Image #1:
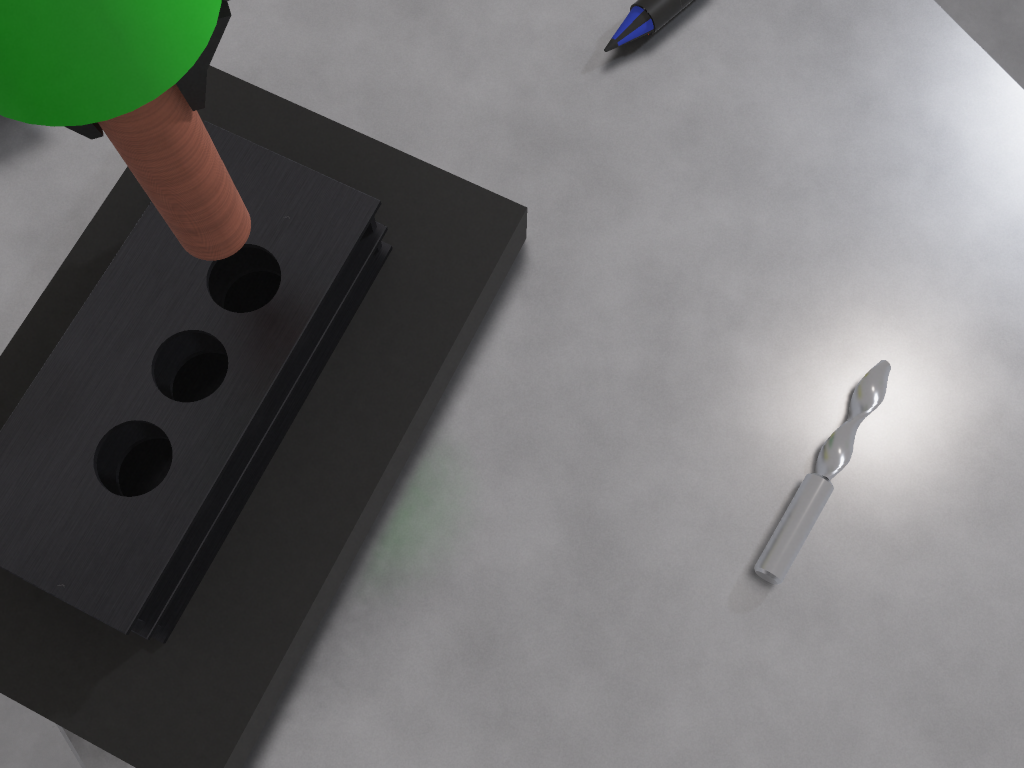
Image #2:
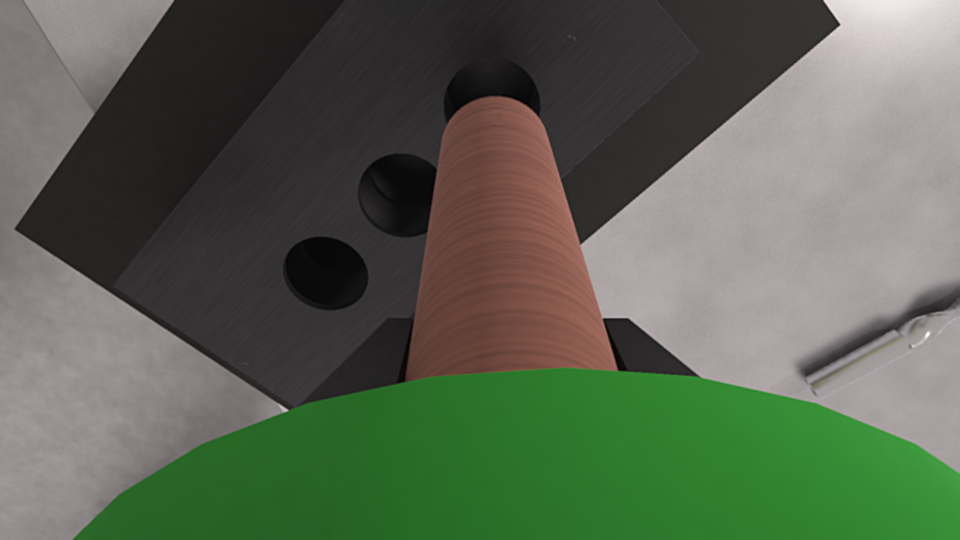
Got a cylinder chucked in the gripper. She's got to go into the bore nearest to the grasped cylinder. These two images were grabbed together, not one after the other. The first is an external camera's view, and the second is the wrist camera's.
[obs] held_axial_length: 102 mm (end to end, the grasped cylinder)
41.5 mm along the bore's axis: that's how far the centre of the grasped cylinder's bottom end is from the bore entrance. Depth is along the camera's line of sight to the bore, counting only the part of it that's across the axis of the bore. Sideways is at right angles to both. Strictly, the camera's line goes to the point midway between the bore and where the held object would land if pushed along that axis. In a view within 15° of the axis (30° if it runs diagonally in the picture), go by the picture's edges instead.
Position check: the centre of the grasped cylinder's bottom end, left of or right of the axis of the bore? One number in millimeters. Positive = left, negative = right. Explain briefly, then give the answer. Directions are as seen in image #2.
Tip at (494, 150), bore at (491, 107)
Gap along the axis ≈ 41.5 mm
Pushed straight in, it lands at (491, 103)
Its miss has a component of 0.3 px right
Scale that way ≈ 3.47 px/mm
Offset = 0.3 / 3.47 = 0.1 mm
Answer: -0.1

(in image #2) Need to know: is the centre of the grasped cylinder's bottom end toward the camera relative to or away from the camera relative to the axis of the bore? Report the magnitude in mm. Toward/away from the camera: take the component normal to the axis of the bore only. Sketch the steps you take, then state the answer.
Image #2: tip at (494, 150), bore at (491, 107)
Image #1: tip at (214, 226), bore at (243, 278)
Let g be the gap along the axis, d the offset away from image #2's camera, and s the offset to the right in image #2
s ≈ 0.1 mm
In image #2 it looks 9.6 mm out along the axis: 0.26 g + 0.96 d = 9.6
In image #1 it looks 19.7 mm out along the axis: 0.45 g - 0.88 d - 0.15 s = 19.7
Solving: g = 41.4 mm, d = -1.2 mm
Answer: Toward, 1.2 mm
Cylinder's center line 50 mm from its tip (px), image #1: (170, 153)
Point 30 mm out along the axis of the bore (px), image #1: (223, 244)
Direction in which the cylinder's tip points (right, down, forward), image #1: [0.00, 0.30, 0.95]
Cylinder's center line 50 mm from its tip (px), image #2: (501, 249)
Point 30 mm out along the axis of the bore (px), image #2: (493, 140)
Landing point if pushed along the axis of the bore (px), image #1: (242, 274)

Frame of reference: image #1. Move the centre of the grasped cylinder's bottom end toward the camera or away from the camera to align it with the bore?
Toward
